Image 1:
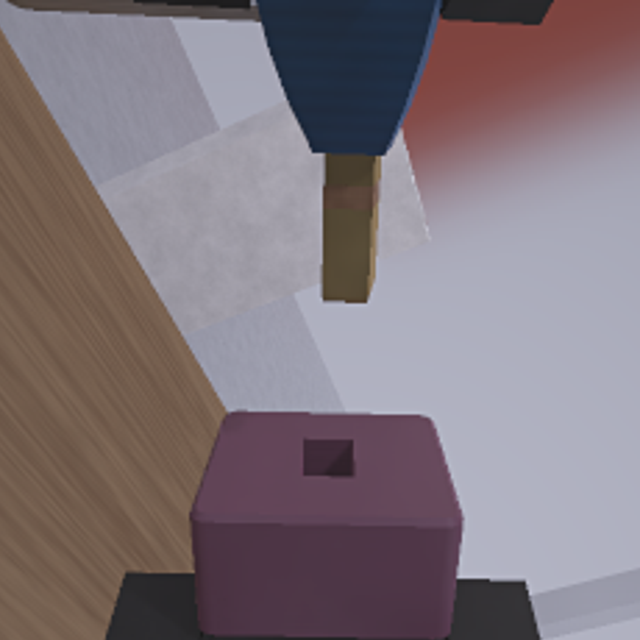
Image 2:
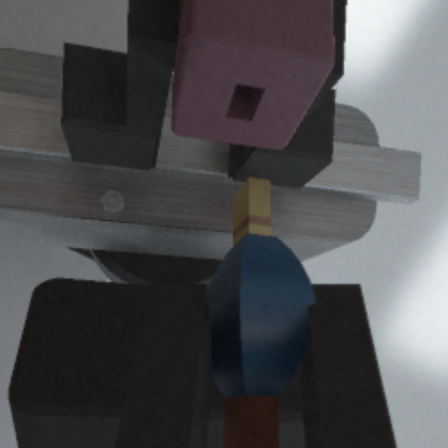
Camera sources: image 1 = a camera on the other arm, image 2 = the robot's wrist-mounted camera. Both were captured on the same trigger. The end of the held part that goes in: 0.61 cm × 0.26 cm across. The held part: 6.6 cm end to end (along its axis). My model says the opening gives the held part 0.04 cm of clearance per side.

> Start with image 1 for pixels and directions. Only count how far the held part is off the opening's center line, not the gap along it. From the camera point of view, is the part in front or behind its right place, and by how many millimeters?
In front, 1 mm
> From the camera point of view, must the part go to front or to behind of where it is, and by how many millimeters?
To behind, 1 mm
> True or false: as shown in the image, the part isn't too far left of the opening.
True
